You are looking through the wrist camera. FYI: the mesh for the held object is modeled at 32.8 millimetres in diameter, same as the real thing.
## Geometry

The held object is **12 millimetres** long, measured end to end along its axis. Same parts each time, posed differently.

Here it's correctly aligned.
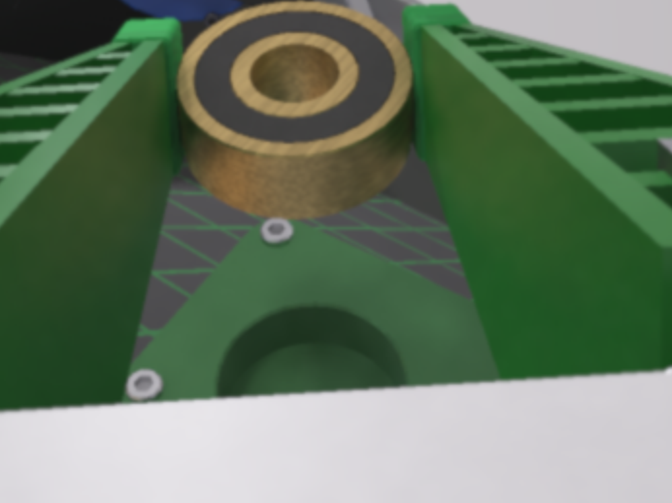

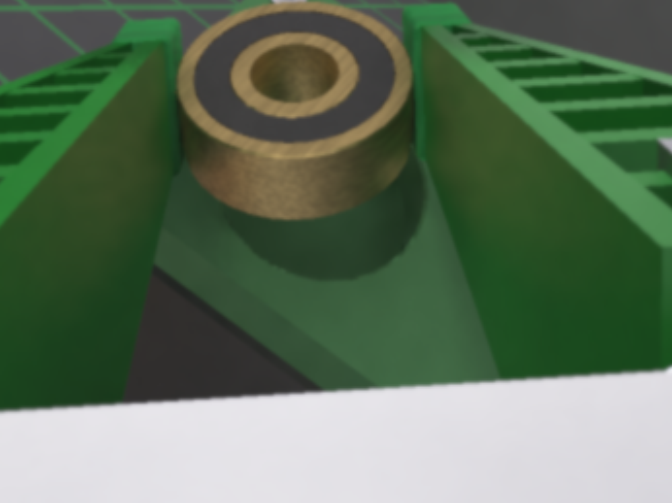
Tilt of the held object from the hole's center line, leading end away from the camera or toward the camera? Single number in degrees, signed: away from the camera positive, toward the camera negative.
-12
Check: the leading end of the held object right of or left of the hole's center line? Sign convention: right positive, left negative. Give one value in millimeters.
-6.0
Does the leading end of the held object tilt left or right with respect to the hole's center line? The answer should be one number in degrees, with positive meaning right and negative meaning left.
+18
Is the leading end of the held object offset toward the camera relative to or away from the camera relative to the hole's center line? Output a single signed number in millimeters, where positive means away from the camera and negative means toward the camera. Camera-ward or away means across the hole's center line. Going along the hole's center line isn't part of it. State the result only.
-3.7
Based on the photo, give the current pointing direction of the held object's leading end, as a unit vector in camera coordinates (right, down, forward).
[0.03, 0.77, 0.63]

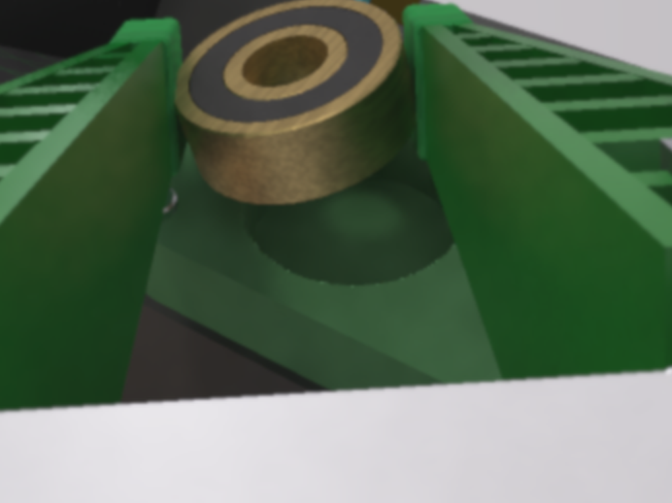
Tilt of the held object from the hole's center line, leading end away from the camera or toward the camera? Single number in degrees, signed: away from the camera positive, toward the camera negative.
-5
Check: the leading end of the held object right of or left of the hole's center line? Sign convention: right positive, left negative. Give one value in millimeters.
-6.7
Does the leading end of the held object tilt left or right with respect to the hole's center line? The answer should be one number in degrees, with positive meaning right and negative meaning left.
+12
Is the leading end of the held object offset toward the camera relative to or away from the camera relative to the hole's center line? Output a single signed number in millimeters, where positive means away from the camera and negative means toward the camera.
+2.5
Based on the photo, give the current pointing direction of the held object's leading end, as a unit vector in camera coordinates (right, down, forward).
[0.25, 0.83, 0.51]

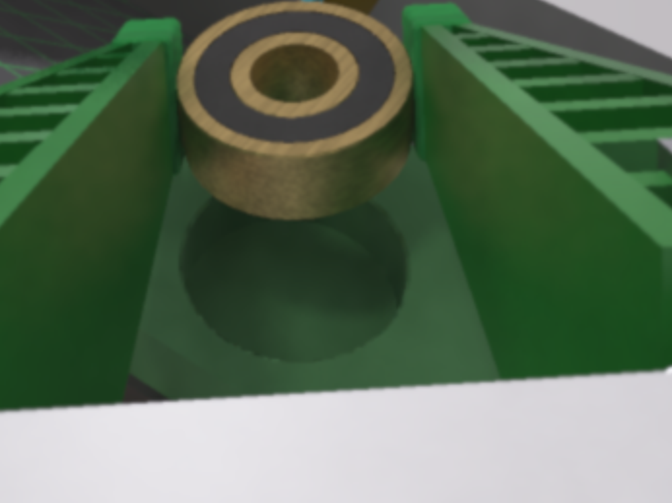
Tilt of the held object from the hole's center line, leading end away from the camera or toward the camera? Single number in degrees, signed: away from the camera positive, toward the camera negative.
-3
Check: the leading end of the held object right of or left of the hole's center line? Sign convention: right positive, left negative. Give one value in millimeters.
-1.8
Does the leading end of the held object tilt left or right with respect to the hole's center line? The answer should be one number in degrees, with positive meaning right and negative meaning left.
+7
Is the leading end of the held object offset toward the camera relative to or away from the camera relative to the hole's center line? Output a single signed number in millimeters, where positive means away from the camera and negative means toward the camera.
+10.2
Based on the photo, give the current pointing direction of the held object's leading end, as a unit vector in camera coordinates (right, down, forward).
[0.03, 0.77, 0.63]

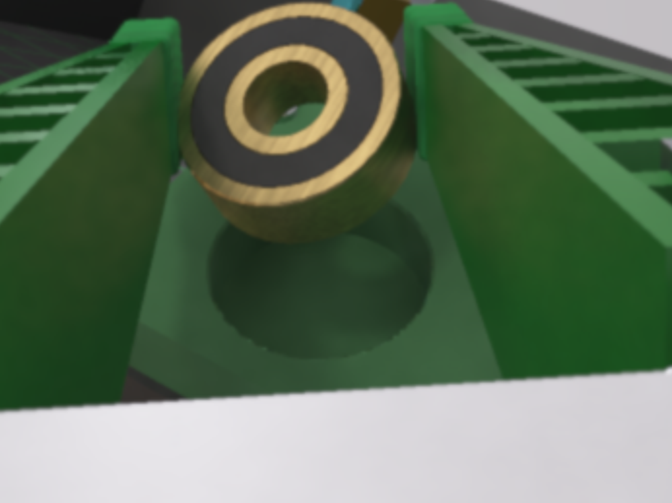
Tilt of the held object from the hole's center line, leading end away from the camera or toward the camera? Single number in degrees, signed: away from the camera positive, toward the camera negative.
+14
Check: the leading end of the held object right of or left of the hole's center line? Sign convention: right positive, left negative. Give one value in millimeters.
-1.0
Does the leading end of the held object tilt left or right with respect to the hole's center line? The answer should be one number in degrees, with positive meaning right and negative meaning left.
+14
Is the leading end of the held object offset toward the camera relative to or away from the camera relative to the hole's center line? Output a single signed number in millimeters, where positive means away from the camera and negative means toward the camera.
+8.7
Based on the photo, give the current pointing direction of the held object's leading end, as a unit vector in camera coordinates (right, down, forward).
[0.26, 0.56, 0.78]

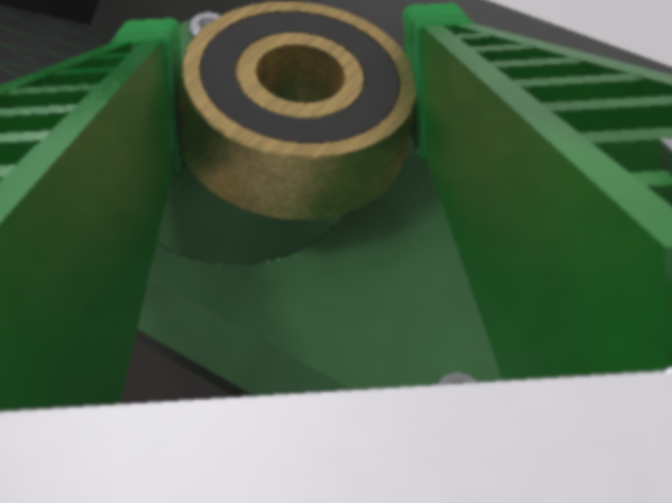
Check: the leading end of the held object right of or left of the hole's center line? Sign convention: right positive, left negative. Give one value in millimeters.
+7.9
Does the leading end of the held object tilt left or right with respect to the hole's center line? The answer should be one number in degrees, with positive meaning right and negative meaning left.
-6
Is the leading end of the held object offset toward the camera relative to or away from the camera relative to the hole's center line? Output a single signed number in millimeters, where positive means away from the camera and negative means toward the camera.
0.0
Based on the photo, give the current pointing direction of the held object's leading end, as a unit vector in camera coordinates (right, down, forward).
[-0.11, 0.77, 0.62]

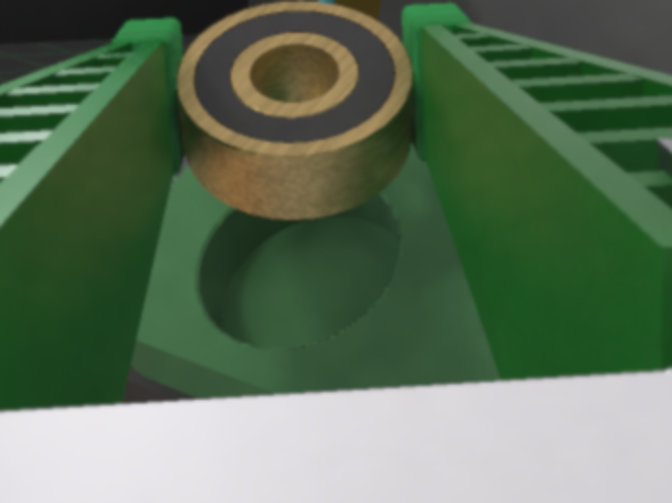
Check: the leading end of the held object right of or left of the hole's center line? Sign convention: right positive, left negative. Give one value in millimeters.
+7.7
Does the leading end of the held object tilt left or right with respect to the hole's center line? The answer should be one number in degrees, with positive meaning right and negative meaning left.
-14
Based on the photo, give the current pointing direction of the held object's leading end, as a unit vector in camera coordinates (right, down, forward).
[0.03, 0.77, 0.63]

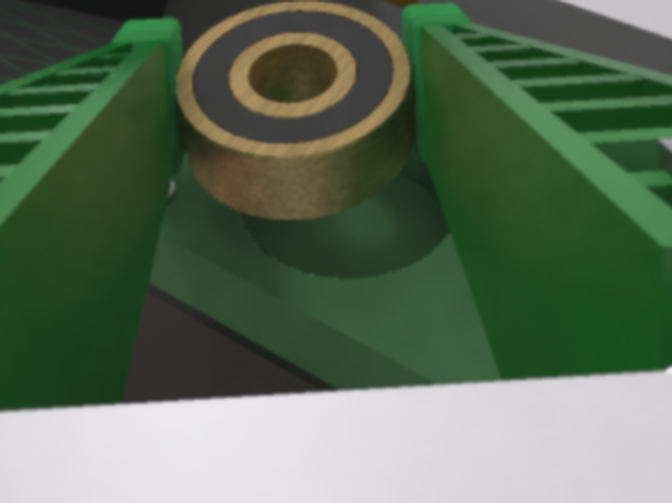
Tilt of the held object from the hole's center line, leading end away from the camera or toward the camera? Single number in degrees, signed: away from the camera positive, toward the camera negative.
0
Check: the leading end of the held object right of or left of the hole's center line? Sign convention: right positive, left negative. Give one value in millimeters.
-6.9
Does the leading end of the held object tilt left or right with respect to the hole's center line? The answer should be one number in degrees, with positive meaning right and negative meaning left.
+3
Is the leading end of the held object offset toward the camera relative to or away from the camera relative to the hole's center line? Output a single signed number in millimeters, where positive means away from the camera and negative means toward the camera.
-0.1
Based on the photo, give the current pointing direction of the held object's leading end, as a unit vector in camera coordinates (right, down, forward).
[0.07, 0.77, 0.63]
